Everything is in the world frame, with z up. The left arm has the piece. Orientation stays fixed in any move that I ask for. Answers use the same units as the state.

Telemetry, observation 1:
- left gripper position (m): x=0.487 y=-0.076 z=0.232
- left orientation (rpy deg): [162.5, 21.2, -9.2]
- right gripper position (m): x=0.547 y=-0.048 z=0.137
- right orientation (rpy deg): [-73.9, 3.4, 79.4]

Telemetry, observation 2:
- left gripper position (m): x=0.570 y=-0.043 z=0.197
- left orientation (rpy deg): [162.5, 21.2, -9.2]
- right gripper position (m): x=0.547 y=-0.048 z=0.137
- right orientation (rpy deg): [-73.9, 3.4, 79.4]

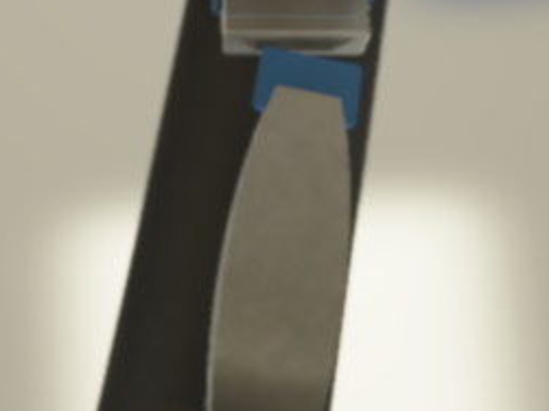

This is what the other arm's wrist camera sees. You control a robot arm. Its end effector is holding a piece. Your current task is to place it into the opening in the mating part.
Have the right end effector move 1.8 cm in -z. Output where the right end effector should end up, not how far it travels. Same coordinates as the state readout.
x=0.547 y=-0.048 z=0.119

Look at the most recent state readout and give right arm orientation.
[-73.9, 3.4, 79.4]
